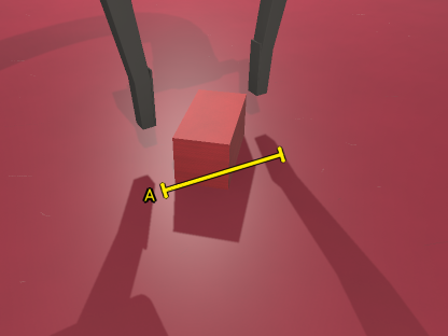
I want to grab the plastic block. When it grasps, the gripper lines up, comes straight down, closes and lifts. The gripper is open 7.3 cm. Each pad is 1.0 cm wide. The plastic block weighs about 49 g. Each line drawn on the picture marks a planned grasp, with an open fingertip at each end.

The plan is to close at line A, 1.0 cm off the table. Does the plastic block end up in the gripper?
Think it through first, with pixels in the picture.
Open fingertips: (164, 190) and (281, 154)
Way in: clear.
The fingers overlap it by 2.0 cm from their tips.
They meet a corner or a slope.
That's too steep for friction to hold.
Answer: No.
